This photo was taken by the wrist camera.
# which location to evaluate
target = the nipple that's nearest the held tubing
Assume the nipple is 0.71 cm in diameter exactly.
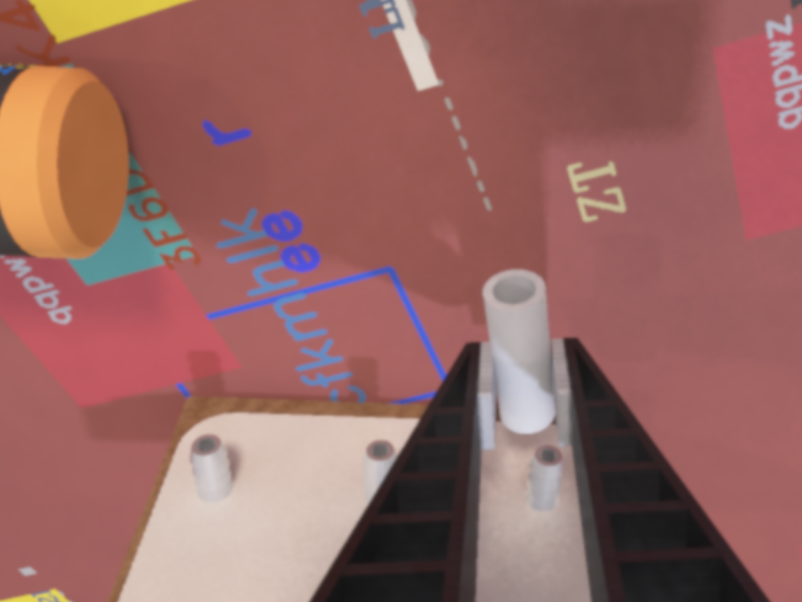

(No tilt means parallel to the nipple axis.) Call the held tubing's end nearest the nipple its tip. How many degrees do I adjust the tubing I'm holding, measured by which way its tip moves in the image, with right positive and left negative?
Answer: -8.9°
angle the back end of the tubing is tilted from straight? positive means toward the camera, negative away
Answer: +3.7°
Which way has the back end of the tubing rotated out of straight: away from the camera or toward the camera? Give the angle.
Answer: Toward the camera, 3.7°
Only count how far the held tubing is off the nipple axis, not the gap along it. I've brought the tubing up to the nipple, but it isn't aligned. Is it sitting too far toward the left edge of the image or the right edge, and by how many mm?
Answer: The left edge, 5 mm
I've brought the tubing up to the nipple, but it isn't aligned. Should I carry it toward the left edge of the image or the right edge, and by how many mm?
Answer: The right edge, 5 mm
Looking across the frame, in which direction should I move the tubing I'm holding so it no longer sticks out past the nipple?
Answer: To the right.
